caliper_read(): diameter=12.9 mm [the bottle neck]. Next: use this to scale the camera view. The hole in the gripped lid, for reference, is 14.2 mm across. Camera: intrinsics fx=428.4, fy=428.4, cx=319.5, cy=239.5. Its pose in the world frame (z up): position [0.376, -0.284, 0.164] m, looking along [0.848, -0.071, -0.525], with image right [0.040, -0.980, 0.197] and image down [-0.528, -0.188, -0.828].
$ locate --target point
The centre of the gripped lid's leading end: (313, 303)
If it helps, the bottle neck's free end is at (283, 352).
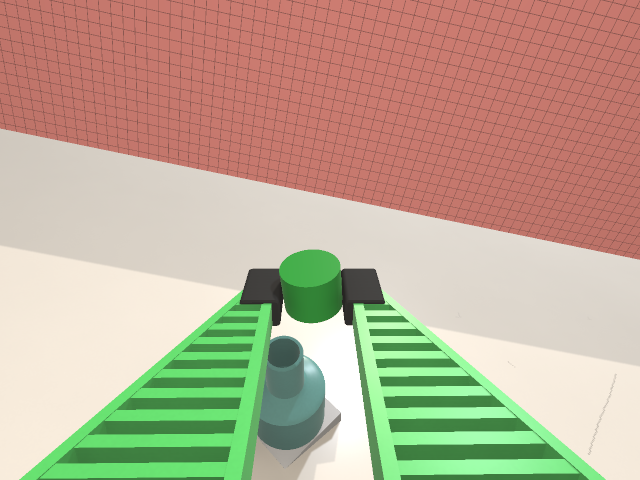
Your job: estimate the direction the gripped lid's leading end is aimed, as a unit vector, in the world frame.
[0.04, -0.27, -0.96]
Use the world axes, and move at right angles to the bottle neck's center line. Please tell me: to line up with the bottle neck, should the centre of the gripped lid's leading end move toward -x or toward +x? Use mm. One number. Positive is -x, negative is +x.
+9
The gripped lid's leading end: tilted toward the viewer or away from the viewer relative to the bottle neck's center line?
toward
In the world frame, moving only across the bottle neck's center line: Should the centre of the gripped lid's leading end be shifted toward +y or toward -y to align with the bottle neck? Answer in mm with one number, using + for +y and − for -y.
+9
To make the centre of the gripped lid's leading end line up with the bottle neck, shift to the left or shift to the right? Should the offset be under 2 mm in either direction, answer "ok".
left
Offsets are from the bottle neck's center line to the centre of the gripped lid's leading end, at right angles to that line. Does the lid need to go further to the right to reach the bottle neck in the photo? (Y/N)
N
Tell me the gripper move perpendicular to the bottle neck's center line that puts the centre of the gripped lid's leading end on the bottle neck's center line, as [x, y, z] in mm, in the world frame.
[-8.7, 8.7, -3.3]
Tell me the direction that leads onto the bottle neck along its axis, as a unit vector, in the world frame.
[0.20, -0.17, -0.97]
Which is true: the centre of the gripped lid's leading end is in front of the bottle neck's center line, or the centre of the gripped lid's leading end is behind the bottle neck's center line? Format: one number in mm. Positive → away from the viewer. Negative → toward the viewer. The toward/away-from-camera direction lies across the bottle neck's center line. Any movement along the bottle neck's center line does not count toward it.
+8
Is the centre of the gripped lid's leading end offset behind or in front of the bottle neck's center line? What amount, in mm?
behind, 8 mm
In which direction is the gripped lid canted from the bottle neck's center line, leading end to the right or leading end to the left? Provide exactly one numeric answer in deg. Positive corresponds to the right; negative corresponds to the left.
+4
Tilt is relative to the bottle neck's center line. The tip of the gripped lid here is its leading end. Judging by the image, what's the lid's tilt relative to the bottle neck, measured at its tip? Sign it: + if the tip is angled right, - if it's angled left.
4°
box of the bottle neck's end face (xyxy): [262, 335, 303, 371]
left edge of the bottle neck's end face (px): (262, 353)
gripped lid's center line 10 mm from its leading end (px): (310, 277)
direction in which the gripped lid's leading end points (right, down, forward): [0.08, 0.83, 0.56]
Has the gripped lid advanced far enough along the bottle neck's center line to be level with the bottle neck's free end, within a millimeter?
no
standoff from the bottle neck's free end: 14 mm
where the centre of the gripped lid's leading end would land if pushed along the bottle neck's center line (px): (313, 330)
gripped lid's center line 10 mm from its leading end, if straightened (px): (313, 281)
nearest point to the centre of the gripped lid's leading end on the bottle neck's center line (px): (280, 326)
